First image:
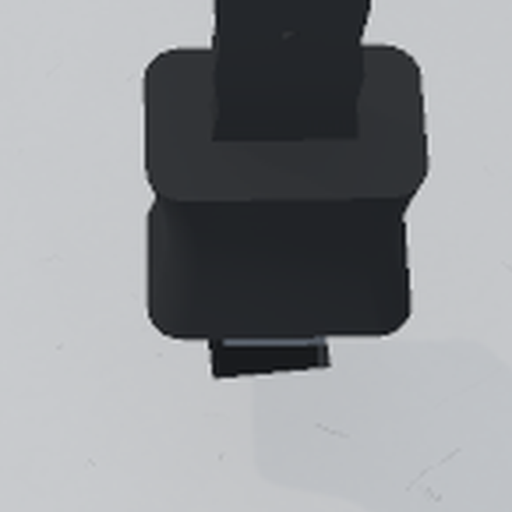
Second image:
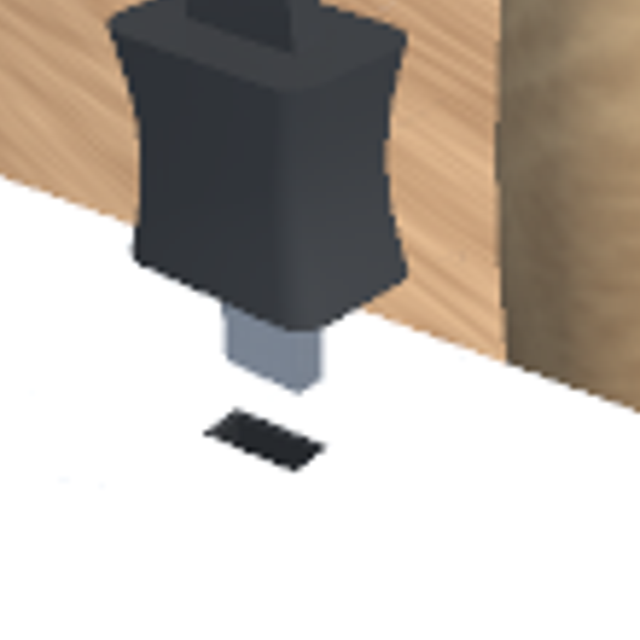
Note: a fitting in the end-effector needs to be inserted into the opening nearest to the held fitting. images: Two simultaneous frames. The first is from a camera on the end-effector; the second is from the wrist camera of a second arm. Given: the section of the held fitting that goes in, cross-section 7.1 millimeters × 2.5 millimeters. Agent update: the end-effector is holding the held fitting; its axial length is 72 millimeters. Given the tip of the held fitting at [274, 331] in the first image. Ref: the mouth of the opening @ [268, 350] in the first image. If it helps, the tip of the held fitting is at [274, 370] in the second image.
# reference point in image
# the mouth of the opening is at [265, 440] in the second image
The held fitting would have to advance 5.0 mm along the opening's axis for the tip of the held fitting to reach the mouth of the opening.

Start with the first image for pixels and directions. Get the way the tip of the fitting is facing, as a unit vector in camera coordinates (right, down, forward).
[0.00, 0.57, 0.82]

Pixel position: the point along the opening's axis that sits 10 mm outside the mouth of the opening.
[270, 271]

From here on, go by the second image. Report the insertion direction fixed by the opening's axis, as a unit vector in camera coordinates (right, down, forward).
[0.02, 0.77, 0.63]

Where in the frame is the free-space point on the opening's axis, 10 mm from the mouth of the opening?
[256, 321]

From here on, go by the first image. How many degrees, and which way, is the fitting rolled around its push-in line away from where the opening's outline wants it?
5° clockwise.

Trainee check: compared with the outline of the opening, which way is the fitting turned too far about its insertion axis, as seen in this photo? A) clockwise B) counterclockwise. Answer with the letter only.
A

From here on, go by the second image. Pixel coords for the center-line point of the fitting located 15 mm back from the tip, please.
[263, 176]

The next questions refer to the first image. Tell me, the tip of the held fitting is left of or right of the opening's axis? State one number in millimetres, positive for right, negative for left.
0.3

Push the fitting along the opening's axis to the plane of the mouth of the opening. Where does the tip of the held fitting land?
[273, 369]

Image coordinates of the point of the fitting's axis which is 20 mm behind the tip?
[282, 167]

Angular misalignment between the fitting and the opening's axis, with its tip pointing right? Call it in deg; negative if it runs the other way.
-1

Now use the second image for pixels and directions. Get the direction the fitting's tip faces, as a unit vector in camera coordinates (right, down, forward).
[0.01, 0.80, 0.61]

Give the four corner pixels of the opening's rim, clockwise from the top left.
[210, 432], [237, 412], [320, 447], [294, 468]

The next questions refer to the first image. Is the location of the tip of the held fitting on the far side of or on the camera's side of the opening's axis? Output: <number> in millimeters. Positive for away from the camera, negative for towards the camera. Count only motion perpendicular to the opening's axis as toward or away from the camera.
-1.6

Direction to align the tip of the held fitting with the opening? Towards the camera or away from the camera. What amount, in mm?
1.6 mm away

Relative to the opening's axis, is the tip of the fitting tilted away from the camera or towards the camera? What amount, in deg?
2 degrees away

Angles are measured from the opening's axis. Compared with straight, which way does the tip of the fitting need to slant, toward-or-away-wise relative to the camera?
Toward the camera

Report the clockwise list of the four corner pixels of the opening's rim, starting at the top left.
[213, 338], [318, 327], [324, 363], [218, 373]

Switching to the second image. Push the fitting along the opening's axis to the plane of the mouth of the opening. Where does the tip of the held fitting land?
[278, 428]

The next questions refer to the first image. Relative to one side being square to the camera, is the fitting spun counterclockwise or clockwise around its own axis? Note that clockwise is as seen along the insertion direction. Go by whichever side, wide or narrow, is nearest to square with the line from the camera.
counterclockwise

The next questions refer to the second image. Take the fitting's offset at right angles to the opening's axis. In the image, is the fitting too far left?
No
